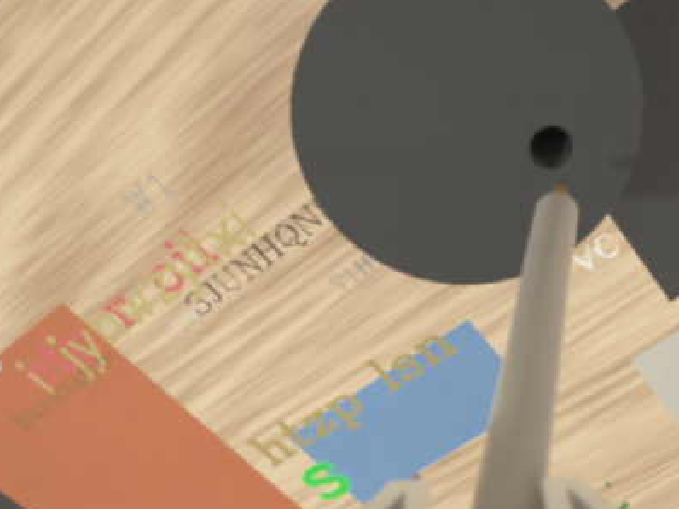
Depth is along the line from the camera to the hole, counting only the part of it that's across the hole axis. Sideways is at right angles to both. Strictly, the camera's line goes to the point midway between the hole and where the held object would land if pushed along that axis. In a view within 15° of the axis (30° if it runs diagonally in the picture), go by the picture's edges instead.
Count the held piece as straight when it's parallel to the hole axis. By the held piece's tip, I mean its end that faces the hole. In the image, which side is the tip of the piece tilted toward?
Right
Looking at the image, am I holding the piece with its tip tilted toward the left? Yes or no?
No
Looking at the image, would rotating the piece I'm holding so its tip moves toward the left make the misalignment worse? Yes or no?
No
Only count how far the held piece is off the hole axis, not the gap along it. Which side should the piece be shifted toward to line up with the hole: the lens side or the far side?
the lens side
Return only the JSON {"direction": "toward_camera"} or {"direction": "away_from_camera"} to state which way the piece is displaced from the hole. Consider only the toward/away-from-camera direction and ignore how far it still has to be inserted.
{"direction": "away_from_camera"}
